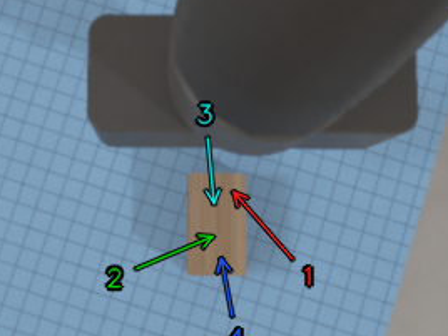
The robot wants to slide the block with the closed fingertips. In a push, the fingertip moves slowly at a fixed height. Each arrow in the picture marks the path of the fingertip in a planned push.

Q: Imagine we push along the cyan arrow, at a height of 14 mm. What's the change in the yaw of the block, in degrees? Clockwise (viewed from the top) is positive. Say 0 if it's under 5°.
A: 0
